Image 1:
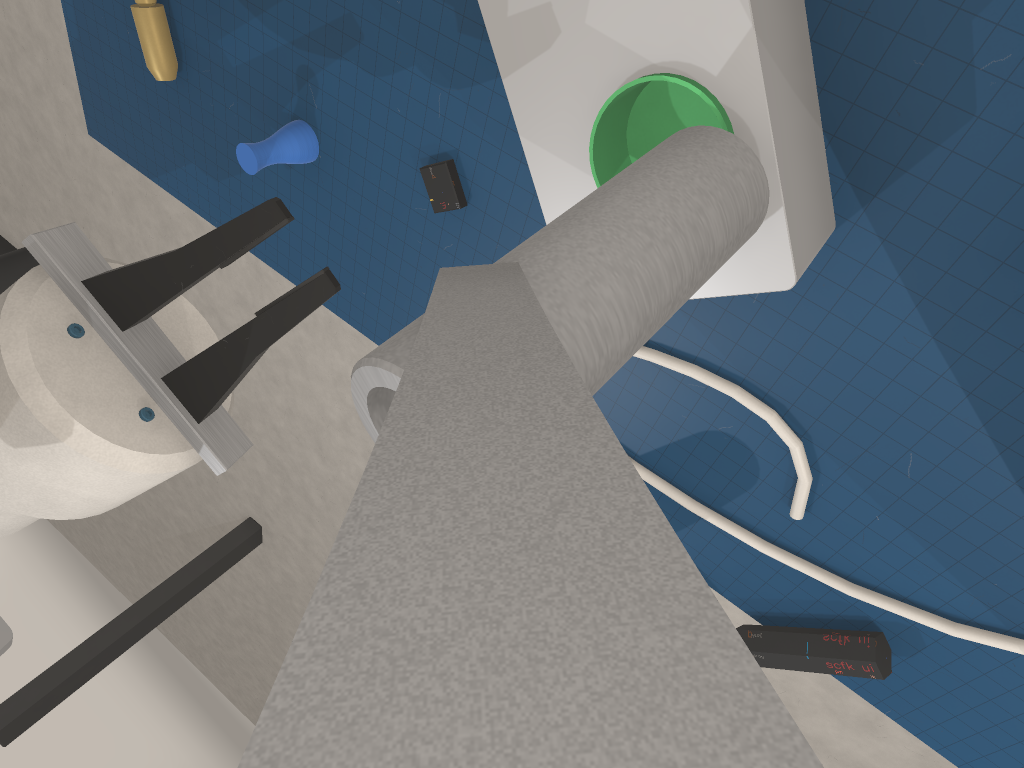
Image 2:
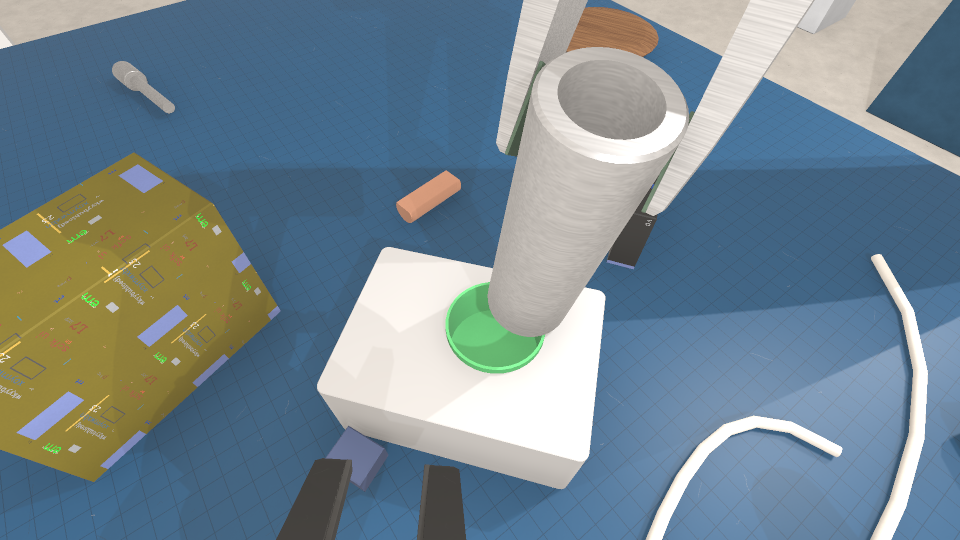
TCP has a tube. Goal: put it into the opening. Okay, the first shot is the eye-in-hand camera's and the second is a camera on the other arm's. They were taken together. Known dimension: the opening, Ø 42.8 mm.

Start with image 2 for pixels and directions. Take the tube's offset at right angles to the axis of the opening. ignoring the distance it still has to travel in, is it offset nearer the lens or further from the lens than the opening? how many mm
further from the lens, 13 mm
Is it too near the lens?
No
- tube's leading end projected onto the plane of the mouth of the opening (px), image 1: (710, 187)
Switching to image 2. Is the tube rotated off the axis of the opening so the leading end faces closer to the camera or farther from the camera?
farther
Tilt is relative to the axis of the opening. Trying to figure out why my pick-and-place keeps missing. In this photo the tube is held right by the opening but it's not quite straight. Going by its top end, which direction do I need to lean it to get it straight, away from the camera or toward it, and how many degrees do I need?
Away from the camera, 9.1°
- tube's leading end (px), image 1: (706, 190)
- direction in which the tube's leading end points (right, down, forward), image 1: [0.63, -0.56, 0.53]
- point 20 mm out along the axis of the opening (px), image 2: (497, 299)
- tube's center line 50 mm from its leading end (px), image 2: (550, 244)
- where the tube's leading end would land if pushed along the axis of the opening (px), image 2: (527, 302)
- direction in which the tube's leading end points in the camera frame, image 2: [-0.06, 0.45, 0.89]
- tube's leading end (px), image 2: (527, 298)
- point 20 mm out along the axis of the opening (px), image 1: (626, 176)
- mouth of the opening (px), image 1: (656, 157)
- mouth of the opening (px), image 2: (495, 323)
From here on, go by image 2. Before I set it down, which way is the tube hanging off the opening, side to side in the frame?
Right
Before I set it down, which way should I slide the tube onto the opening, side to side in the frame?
Left
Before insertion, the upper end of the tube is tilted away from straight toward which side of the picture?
Right
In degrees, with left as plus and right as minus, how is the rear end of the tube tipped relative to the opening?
-4.8°
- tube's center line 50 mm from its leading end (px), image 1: (609, 273)
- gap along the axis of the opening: 3 mm
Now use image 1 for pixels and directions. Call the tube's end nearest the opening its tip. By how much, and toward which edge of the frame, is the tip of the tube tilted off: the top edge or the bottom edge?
8.5° toward the top edge
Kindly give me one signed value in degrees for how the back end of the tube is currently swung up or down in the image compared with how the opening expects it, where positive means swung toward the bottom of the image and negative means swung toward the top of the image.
+8.5°
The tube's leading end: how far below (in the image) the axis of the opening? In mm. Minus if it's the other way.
5
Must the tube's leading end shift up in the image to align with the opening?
yes
